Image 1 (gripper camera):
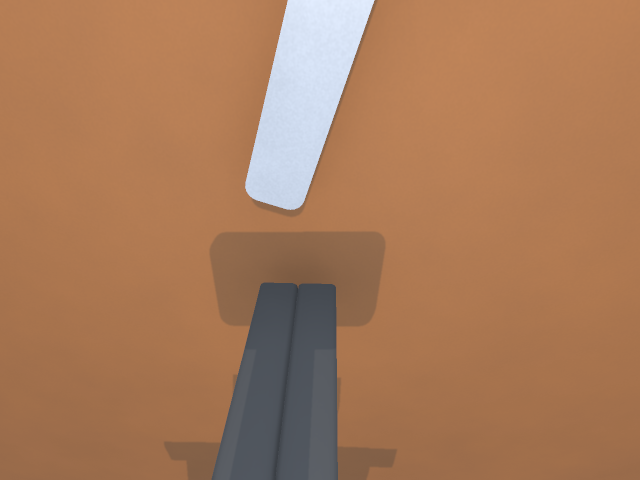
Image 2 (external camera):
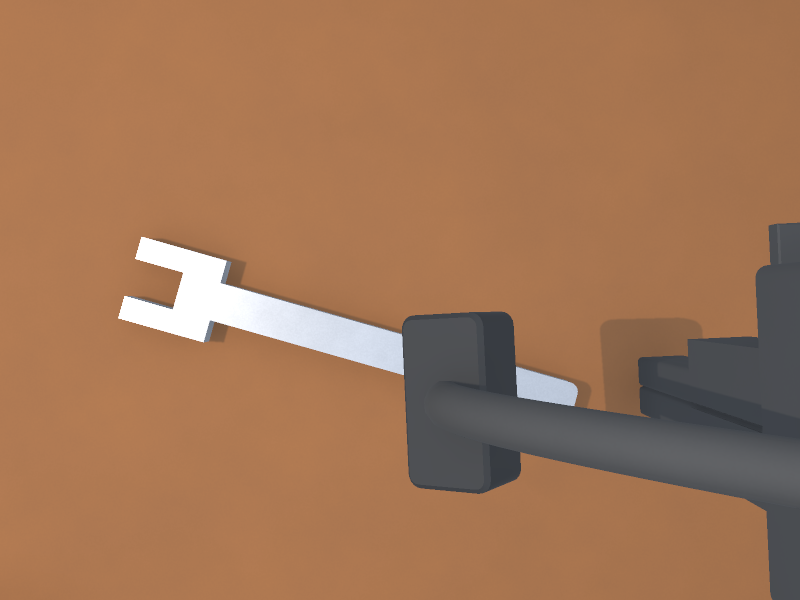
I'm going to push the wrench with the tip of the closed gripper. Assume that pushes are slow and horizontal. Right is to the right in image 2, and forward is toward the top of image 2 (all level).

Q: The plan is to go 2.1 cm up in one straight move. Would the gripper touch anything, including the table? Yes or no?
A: No
